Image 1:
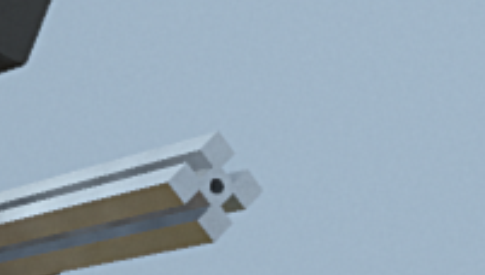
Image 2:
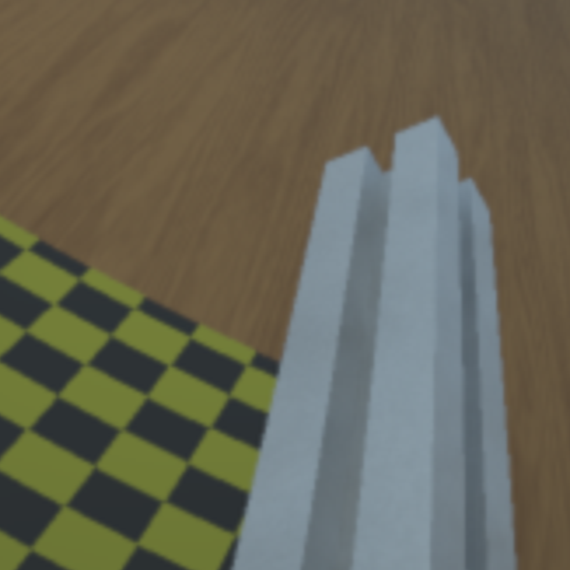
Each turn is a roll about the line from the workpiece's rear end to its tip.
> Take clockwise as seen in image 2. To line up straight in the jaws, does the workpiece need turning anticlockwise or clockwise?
clockwise
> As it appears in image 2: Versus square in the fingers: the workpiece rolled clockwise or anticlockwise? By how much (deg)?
26° anticlockwise
